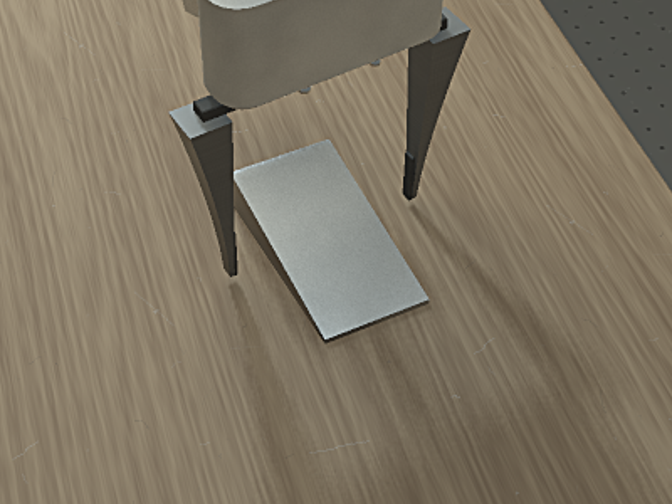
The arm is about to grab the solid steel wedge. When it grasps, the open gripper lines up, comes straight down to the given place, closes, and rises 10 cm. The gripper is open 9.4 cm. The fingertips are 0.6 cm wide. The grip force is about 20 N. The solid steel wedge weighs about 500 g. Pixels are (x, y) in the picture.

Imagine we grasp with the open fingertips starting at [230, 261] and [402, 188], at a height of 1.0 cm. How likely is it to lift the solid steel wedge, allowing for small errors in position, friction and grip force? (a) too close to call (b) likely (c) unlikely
b
